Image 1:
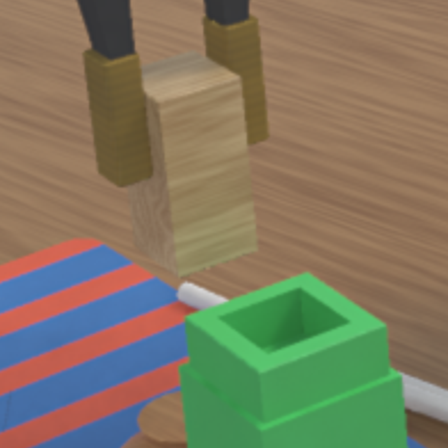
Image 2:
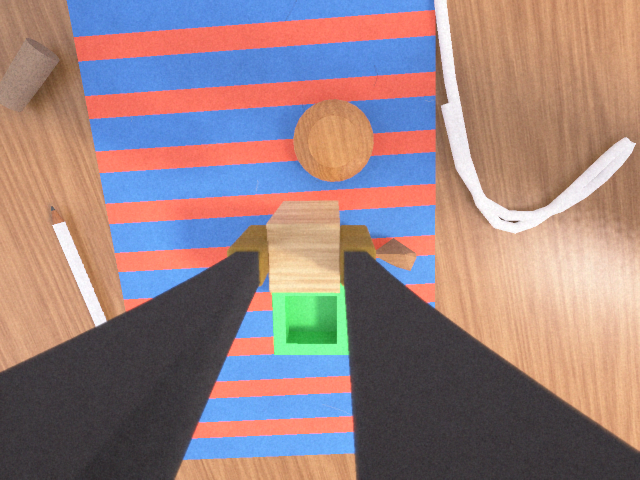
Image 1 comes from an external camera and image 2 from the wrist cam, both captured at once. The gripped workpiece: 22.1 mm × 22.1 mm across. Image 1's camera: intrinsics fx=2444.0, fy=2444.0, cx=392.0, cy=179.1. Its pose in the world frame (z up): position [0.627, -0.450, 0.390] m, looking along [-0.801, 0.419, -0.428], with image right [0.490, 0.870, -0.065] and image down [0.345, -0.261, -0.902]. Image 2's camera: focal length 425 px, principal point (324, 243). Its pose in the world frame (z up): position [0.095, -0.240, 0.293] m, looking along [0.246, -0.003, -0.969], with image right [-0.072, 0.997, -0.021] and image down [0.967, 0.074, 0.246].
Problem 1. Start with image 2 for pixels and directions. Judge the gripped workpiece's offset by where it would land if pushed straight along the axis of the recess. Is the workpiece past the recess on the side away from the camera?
No
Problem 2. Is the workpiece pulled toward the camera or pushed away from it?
pulled
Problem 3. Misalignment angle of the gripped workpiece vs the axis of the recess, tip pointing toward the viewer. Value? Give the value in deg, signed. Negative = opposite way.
0.0
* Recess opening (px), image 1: (284, 319)
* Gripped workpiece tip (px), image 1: (196, 249)
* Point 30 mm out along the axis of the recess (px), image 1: (273, 203)
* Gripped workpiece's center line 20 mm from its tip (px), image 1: (187, 175)
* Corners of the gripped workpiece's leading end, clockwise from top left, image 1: (134, 247), (212, 220), (258, 251), (178, 279)
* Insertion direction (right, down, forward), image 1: [0.06, 0.90, 0.43]
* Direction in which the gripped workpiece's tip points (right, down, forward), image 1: [0.06, 0.90, 0.43]
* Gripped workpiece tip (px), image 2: (311, 227)
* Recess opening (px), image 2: (311, 320)
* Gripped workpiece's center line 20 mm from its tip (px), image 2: (308, 238)
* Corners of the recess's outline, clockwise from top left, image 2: (284, 295), (337, 295), (337, 343), (286, 343)
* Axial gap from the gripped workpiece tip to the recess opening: 1.7 mm
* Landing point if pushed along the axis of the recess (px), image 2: (311, 226)
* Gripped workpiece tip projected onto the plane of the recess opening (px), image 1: (196, 255)
